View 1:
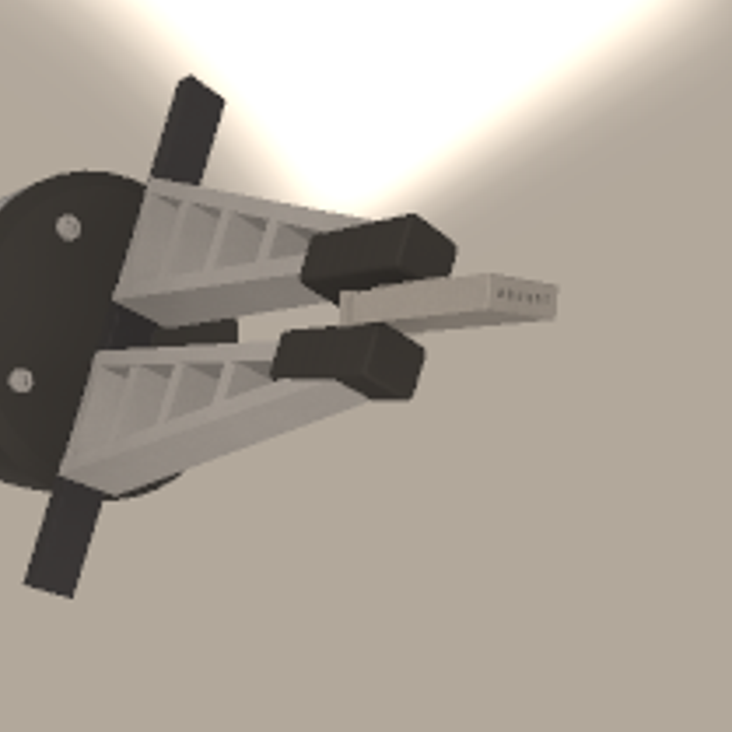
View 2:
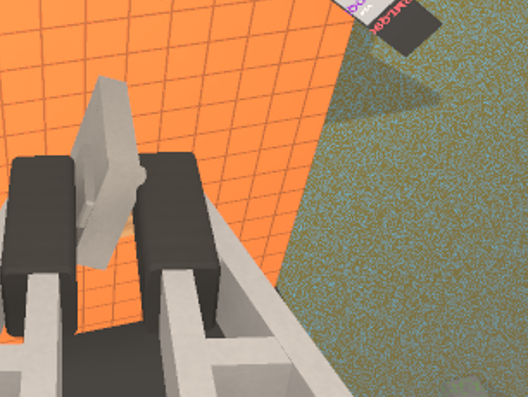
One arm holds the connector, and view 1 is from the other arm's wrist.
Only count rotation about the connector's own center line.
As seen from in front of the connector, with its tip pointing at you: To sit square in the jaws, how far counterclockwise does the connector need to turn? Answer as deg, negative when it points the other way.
-19
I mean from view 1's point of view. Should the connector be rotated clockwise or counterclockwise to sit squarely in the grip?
Clockwise
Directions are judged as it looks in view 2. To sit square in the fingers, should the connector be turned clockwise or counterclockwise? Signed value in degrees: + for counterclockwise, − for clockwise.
19
